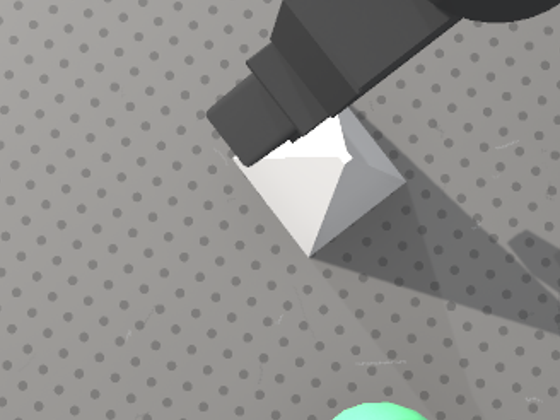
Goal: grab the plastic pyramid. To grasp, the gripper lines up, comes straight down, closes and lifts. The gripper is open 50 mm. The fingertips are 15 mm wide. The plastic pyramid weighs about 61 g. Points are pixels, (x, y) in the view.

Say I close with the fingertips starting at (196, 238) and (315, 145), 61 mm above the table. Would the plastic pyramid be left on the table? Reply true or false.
true
